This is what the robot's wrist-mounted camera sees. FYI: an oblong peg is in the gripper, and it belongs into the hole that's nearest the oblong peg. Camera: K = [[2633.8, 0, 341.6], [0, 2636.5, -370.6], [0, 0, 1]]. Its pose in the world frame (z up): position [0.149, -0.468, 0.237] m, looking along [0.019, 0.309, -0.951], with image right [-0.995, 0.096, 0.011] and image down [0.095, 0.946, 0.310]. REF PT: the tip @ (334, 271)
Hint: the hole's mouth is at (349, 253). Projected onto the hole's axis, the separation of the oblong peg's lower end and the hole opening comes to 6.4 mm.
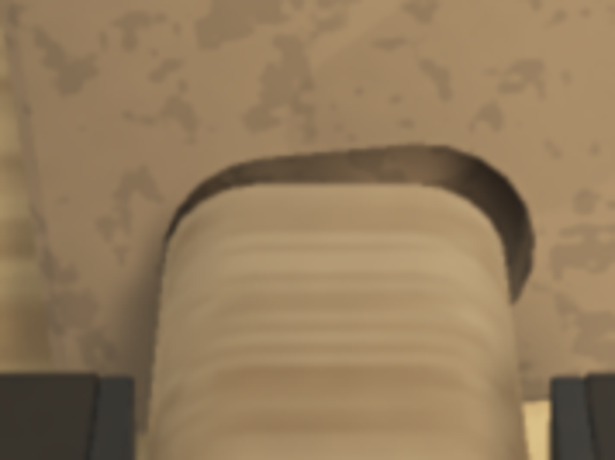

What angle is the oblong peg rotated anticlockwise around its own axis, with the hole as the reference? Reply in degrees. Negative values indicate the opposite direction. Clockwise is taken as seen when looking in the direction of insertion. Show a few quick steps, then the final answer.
Across its tip, its midline runs from (166, 272) to (503, 270)
Matched to the hole, that would run from (167, 286) to (502, 256)
So it's rolled about 6° clockwise
=> -6

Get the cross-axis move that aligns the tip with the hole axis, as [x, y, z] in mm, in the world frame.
[-0.7, 2.7, 0.0]

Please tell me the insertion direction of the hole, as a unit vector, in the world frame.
[0.00, 0.00, -1.00]

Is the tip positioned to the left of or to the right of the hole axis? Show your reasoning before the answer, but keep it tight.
Tip at (334, 271), hole at (349, 253)
Gap along the axis ≈ 6.4 mm
Pushed straight in, it lands at (333, 217)
Its miss has a component of 14.3 px to the left
Scale that way ≈ 15.76 px/mm
Offset = 14.3 / 15.76 = 0.9 mm
=> left

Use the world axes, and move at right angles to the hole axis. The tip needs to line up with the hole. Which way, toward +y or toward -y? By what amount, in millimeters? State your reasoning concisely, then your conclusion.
Move to the right ≈ 0.9 mm, along [-1.00, 0.08, 0.00]
Move further from the camera ≈ 2.7 mm, along [0.08, 1.00, 0.00]
y: 0.9 × 0.08 + 2.7 × 1.0 = 2.8 mm
=> +y, 2.8 mm

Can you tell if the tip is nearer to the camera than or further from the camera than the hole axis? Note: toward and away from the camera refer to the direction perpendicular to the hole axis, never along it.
nearer
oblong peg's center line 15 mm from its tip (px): (337, 417)
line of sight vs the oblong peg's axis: 32°
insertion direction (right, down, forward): [-0.01, -0.31, 0.95]
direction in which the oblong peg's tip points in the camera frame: [-0.01, -0.31, 0.95]
